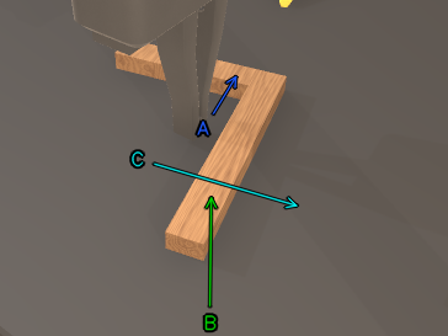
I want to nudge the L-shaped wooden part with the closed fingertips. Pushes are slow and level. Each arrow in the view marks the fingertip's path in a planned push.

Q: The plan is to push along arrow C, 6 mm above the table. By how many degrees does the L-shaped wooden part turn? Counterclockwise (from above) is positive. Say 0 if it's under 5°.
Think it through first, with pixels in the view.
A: The push goes from (154, 163) to (296, 205).
In the view, it goes mostly right.
The center of mass is at (213, 115).
The push's line passes below the center of mass.
Pushing right, below the center of mass, turns it counterclockwise.
Answer: 33
